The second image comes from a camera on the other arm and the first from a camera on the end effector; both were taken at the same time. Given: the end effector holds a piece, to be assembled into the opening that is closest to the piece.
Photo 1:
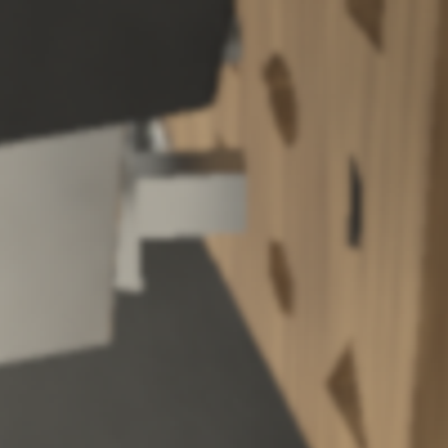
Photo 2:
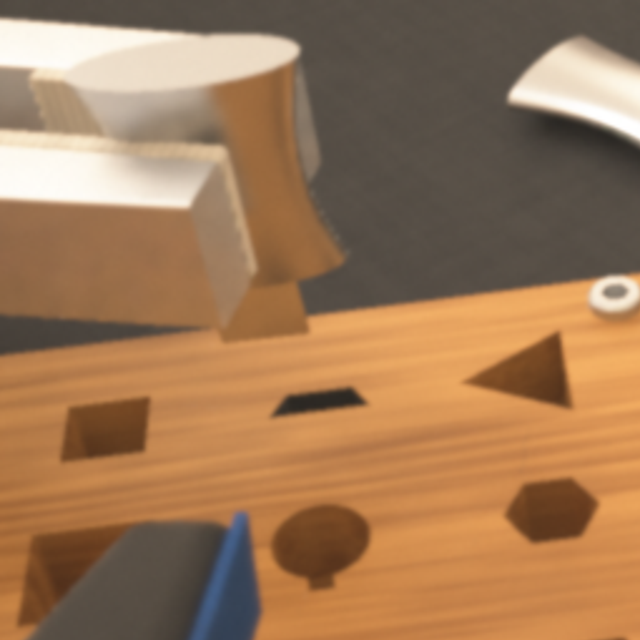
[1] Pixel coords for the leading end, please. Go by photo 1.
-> (245, 195)

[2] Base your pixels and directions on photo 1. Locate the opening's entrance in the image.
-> (355, 208)

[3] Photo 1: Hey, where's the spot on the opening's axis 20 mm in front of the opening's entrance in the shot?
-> (165, 242)

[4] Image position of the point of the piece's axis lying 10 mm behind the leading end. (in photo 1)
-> (145, 201)

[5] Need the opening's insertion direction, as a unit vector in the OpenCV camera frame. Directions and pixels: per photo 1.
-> [0.98, -0.17, 0.08]

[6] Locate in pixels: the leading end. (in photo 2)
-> (266, 330)

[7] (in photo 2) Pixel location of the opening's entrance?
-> (319, 401)

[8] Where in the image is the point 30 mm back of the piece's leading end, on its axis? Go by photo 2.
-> (204, 135)

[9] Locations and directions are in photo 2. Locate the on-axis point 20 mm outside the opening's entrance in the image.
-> (287, 266)

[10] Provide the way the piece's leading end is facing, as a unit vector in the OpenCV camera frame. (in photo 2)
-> [0.06, 0.57, 0.82]

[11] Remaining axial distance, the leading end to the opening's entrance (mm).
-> 11.6 mm

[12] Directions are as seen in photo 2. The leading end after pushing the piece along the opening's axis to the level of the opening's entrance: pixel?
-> (286, 405)

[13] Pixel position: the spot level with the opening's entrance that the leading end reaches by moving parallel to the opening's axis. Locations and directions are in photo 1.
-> (356, 176)

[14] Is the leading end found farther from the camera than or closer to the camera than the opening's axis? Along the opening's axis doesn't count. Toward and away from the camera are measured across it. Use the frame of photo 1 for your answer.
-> Closer

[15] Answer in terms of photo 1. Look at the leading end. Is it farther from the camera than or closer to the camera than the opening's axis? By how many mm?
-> Closer, 2.2 mm

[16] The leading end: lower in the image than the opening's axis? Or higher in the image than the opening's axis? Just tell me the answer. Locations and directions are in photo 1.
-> Higher

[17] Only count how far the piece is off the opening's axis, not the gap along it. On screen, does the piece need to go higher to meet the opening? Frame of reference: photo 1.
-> No

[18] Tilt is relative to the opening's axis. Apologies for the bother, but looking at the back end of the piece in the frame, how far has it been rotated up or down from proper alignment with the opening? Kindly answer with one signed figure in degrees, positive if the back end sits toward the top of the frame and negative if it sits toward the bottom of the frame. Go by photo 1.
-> +6.6°

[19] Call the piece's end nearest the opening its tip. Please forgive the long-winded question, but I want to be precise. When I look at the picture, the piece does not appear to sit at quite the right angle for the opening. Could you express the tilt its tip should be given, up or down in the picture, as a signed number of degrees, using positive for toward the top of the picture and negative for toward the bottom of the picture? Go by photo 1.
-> +6.6°

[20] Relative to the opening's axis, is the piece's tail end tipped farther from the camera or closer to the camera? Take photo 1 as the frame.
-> Farther

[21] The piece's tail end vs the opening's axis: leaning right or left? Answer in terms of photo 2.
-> Left

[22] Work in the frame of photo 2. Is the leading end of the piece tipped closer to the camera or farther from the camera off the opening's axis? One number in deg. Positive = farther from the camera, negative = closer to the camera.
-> 10.6

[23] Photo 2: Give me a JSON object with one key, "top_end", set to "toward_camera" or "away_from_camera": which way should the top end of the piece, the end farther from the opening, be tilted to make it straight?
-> {"top_end": "away_from_camera"}
